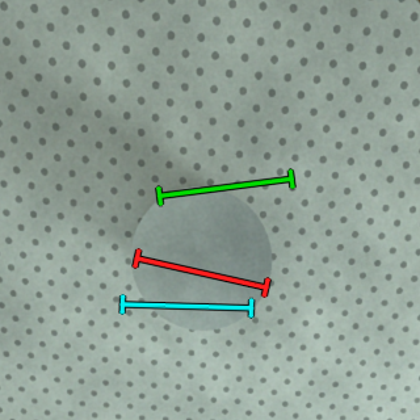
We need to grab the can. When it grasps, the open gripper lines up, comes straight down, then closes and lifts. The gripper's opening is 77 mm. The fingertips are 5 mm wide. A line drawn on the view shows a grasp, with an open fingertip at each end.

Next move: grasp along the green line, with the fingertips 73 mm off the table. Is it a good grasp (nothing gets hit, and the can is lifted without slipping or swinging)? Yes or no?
No
